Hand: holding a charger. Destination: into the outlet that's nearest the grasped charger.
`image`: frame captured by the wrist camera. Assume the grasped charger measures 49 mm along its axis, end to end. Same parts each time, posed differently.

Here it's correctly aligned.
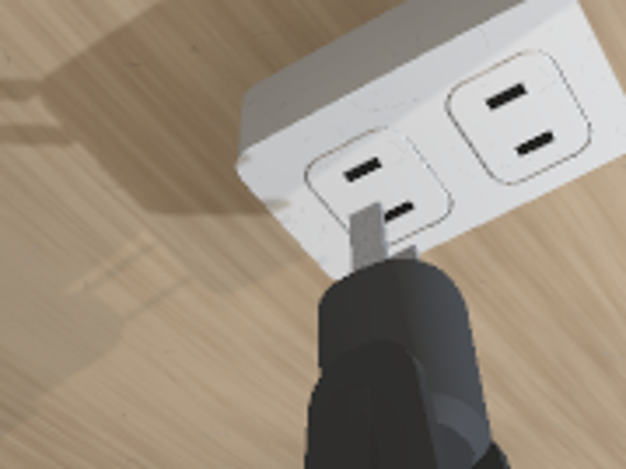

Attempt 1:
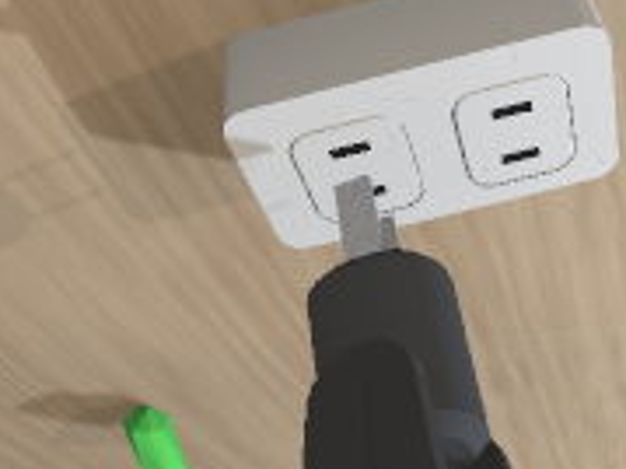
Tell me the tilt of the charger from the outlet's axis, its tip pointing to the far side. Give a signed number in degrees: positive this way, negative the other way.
-2

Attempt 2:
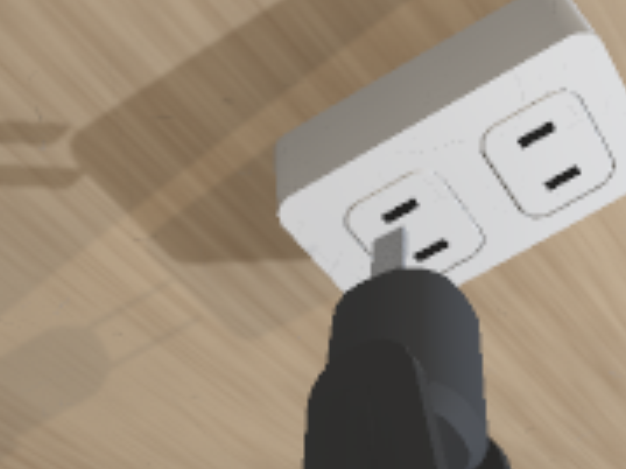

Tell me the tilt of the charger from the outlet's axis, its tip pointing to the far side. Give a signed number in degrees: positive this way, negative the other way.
+9

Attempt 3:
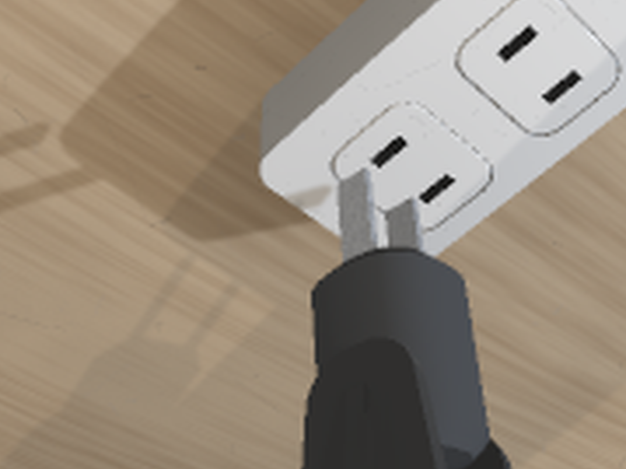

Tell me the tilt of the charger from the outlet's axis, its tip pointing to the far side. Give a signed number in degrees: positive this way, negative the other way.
-16

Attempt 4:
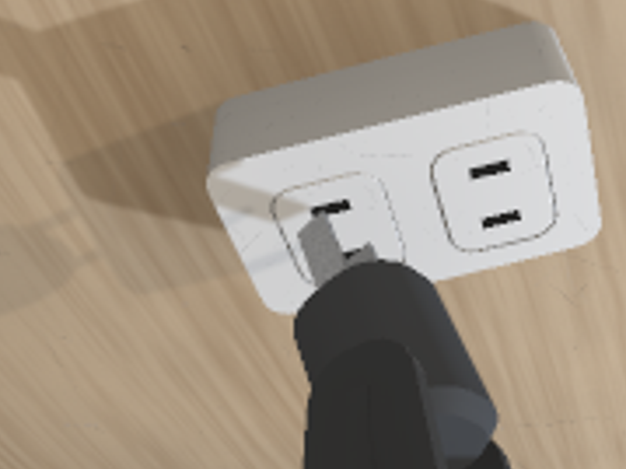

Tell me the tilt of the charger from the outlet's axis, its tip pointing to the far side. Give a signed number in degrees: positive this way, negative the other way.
0

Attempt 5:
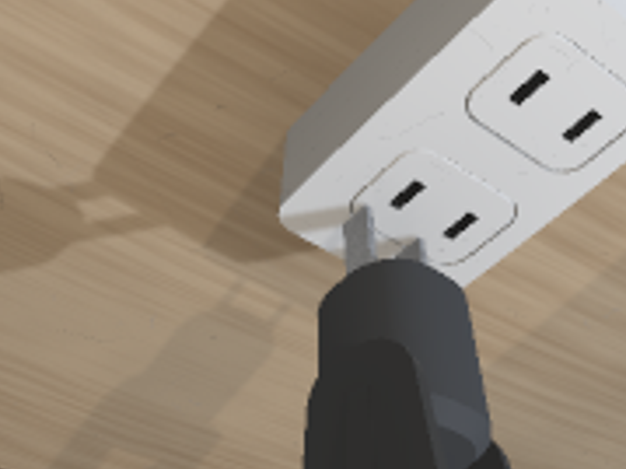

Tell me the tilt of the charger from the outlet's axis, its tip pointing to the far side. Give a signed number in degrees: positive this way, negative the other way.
+4
